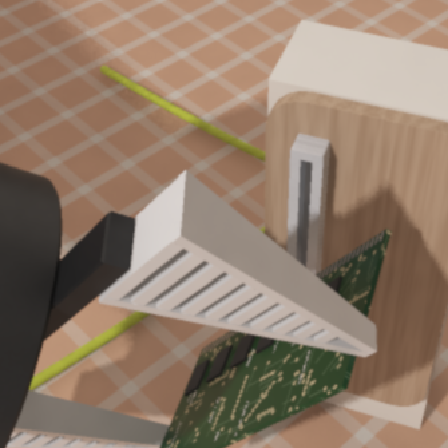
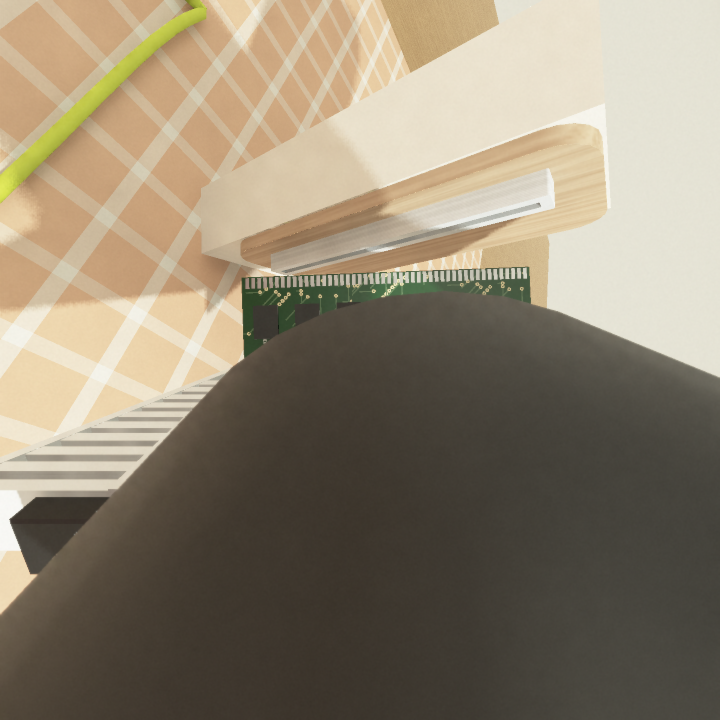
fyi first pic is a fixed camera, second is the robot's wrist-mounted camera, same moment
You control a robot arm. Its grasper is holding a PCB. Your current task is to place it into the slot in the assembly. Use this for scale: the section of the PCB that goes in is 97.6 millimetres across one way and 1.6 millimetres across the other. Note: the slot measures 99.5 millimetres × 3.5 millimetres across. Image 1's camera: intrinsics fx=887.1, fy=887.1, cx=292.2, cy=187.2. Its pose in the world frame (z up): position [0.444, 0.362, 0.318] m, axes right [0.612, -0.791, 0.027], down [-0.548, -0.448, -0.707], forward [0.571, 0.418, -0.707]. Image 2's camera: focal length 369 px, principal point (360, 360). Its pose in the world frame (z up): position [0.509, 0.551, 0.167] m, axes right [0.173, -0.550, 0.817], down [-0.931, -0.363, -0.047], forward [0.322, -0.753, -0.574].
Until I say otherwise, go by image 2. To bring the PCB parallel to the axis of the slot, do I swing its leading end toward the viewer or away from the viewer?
away

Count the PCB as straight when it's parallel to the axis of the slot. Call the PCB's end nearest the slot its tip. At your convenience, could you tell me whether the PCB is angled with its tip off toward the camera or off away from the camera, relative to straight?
Toward

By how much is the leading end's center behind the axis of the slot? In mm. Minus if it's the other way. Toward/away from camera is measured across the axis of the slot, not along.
-2.1

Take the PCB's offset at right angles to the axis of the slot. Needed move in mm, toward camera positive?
-2.1 mm

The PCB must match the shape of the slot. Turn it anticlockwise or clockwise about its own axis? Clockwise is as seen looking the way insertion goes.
anticlockwise

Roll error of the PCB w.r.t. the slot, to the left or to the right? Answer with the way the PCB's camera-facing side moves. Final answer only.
right

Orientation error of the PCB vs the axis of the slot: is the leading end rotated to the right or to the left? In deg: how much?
left, 1 degree

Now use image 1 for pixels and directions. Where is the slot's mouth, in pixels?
(300, 276)

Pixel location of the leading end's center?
(285, 296)

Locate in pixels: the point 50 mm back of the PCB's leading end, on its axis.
(232, 439)

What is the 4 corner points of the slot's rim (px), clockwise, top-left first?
(300, 161), (312, 164), (300, 366), (291, 363)

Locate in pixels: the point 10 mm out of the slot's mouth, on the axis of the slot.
(290, 301)

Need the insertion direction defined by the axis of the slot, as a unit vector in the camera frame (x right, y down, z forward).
[0.31, -0.67, 0.68]

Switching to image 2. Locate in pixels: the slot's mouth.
(383, 246)

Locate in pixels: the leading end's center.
(385, 272)

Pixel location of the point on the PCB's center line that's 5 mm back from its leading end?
(385, 287)

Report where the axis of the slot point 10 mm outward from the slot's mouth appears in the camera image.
(384, 274)

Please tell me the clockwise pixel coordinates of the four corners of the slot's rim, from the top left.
(281, 270), (536, 203), (538, 207), (287, 272)

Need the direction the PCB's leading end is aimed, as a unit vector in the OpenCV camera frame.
[-0.04, -1.00, 0.02]

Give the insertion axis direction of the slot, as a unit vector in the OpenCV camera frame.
[-0.02, -1.00, 0.05]

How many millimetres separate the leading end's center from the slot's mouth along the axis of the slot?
9.9 mm

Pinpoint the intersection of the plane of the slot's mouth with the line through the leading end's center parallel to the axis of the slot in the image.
(384, 243)

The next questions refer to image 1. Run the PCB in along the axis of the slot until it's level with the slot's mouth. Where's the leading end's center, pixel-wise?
(295, 272)
